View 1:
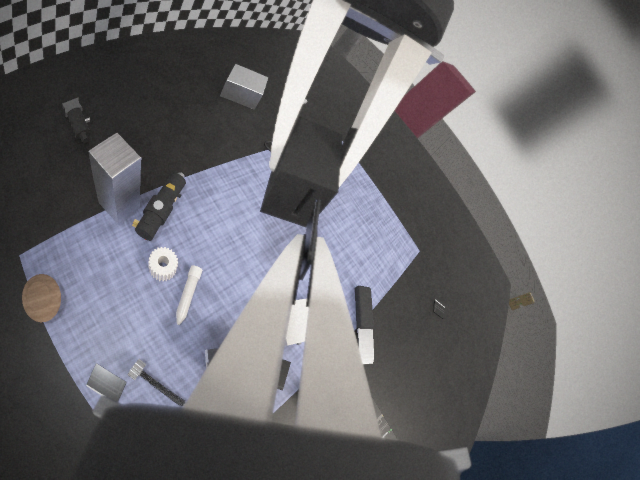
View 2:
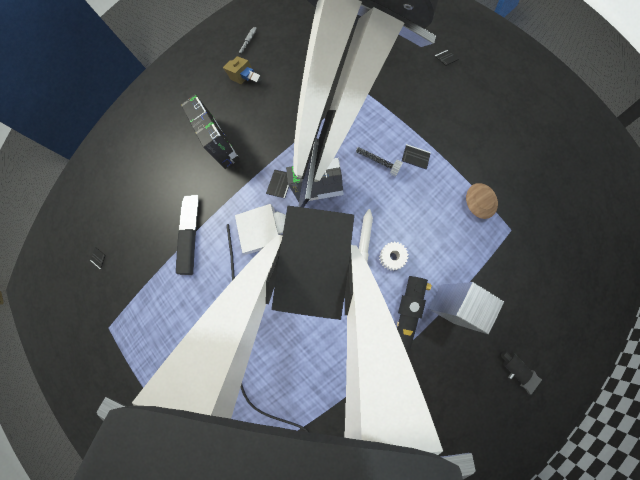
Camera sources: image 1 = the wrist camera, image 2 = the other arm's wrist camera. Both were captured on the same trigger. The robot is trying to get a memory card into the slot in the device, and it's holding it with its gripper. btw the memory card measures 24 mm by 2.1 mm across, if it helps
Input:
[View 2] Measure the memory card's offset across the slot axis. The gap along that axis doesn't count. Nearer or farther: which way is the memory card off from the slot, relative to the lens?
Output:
Nearer
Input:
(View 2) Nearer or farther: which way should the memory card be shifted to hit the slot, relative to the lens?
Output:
Farther
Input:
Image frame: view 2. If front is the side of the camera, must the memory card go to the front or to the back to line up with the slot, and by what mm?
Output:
To the back, 1 mm.
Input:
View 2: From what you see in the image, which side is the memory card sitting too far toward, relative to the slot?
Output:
The left
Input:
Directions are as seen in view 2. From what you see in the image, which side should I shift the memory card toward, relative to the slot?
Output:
The right
